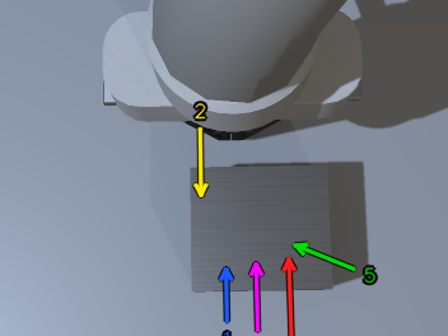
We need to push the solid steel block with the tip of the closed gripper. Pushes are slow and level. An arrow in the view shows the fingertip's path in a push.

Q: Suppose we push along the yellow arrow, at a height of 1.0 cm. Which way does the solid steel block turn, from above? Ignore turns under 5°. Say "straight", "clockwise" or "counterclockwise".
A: counterclockwise
